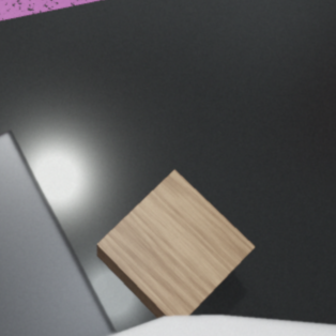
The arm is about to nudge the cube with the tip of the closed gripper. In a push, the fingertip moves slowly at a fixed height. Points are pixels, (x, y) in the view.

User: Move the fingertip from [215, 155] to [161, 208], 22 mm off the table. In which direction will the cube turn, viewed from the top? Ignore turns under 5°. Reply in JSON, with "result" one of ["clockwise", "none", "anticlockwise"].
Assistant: {"result": "anticlockwise"}
